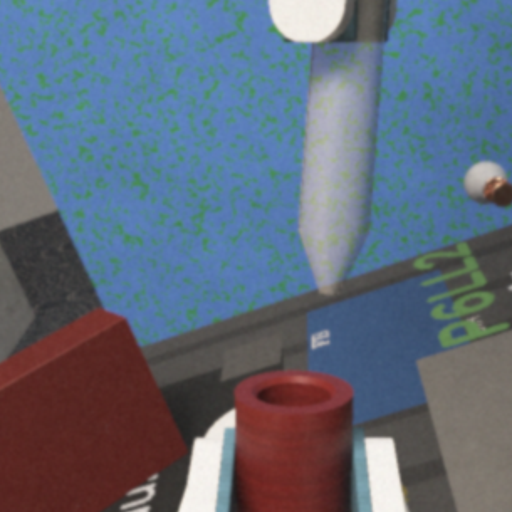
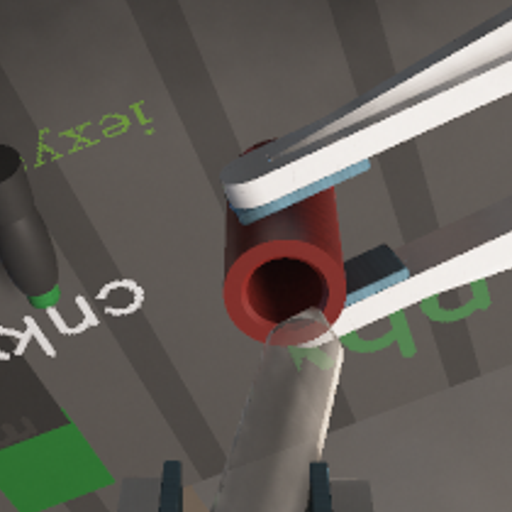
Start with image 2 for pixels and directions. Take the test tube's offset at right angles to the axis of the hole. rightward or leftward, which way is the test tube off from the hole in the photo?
rightward
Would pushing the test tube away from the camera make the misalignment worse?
No
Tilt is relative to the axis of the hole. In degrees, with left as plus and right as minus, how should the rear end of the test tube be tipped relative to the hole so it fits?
-10°
